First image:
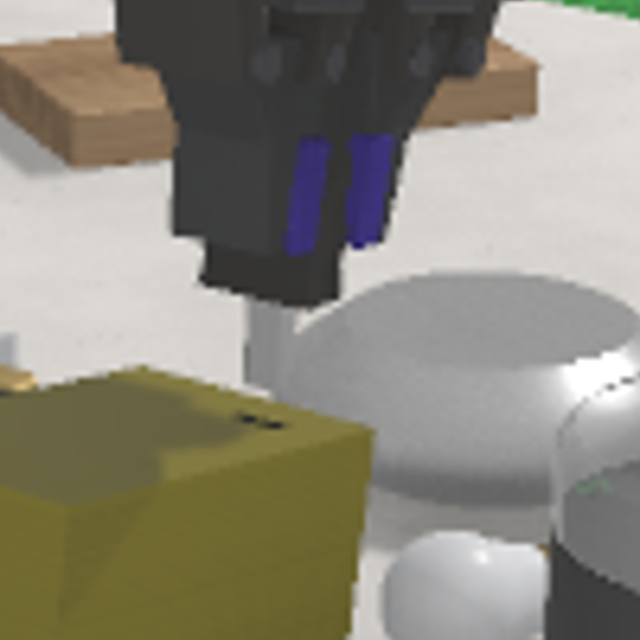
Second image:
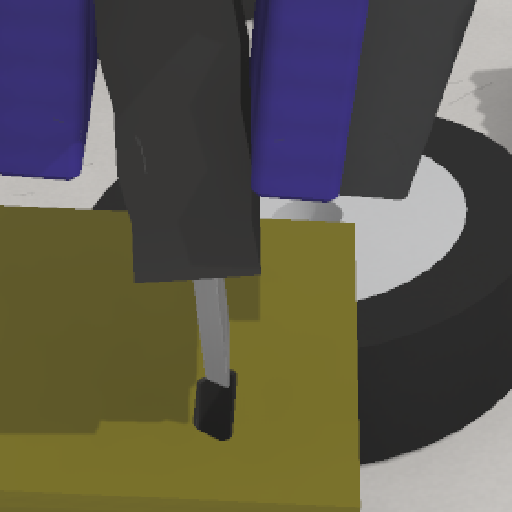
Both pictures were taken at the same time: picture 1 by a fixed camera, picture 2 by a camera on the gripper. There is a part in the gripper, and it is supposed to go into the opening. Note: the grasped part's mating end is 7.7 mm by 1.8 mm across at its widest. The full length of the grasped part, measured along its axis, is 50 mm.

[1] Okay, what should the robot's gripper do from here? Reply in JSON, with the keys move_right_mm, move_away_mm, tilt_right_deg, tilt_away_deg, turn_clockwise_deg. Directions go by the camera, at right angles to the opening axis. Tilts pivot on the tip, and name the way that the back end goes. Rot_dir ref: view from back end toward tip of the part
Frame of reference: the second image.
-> {"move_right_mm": -0.2, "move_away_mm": 0.2, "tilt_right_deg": 6, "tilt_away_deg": 0, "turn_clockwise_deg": 3}
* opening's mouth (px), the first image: [257, 421]
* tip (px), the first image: [263, 387]
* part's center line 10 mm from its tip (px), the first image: [268, 315]
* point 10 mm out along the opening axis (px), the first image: [266, 347]
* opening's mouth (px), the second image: [214, 403]
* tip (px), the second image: [217, 358]
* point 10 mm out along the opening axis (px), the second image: [216, 299]
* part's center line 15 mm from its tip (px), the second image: [197, 189]
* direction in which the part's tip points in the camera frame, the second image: [0.06, 0.73, 0.68]
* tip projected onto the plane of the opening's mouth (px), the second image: [217, 404]
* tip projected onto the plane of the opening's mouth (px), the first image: [259, 421]
